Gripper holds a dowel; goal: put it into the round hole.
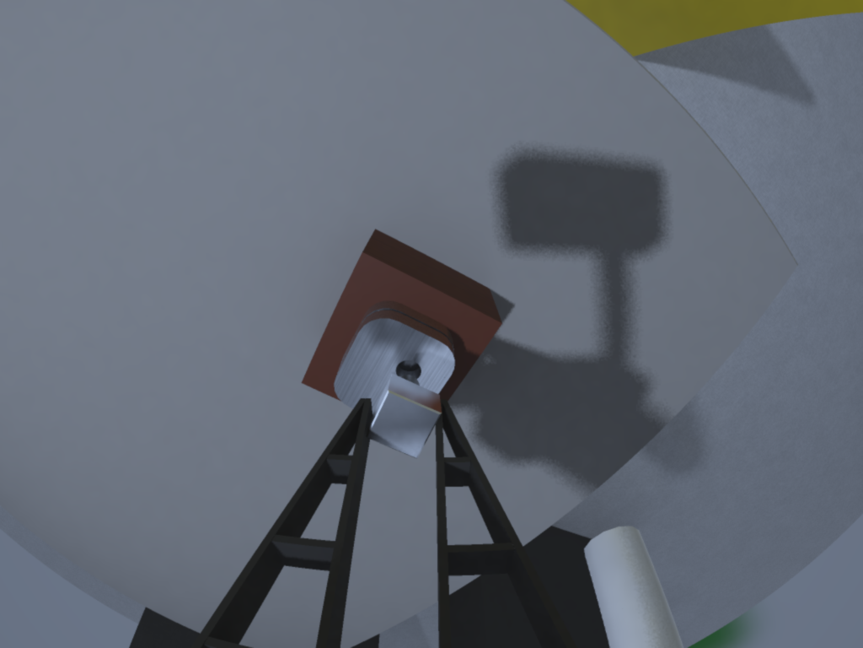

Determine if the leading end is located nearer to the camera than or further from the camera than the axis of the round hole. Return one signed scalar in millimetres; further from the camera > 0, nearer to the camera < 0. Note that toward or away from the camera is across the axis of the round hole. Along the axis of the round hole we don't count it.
3
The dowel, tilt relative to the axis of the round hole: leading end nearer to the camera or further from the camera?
further
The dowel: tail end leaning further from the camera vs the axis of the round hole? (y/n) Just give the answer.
no
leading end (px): [407, 386]
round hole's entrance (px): [408, 371]
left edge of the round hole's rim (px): [395, 370]
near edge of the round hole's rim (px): [409, 360]
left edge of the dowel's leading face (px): [394, 385]
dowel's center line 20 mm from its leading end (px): [405, 406]
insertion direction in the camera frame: [0.00, -0.44, 0.90]
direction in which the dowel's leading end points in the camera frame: [-0.02, -0.19, 0.98]
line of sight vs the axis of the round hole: 33.1 deg
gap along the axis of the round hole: 6 mm
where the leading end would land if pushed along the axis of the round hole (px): [407, 377]
